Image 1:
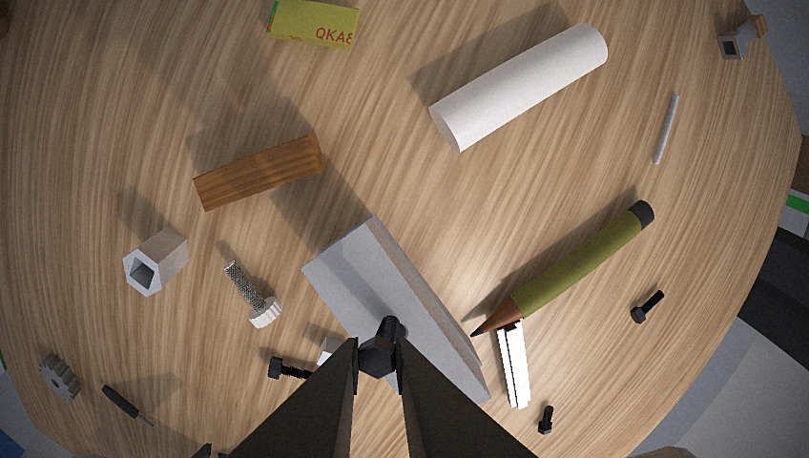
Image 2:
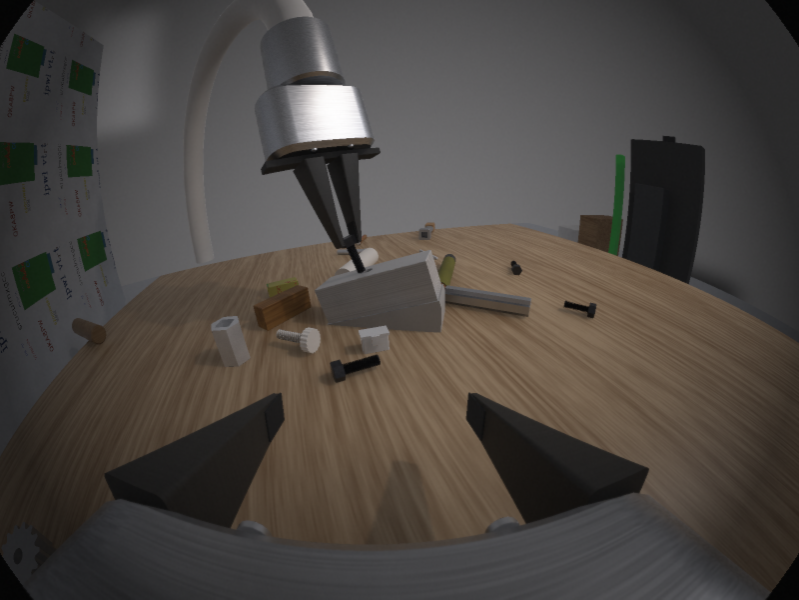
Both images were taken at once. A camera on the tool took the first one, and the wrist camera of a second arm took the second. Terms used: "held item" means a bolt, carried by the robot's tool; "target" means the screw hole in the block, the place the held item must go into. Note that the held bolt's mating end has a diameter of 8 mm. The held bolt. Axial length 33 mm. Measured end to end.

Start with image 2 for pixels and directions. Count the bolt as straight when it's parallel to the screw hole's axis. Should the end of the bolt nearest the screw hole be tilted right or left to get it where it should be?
left
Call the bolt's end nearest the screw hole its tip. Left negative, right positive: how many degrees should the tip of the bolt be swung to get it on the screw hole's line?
-4°
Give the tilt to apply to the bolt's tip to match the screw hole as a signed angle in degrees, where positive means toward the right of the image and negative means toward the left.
-4°
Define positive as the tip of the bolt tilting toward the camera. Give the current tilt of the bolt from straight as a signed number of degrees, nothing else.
-5
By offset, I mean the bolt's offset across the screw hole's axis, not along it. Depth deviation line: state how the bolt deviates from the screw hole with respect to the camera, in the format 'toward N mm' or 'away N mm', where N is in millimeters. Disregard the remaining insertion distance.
away 3.2 mm
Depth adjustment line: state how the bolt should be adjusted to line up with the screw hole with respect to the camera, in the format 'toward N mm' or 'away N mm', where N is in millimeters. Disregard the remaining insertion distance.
toward 3.2 mm
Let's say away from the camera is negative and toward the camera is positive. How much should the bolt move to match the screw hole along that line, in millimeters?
+3.2 mm
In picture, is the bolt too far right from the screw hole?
No
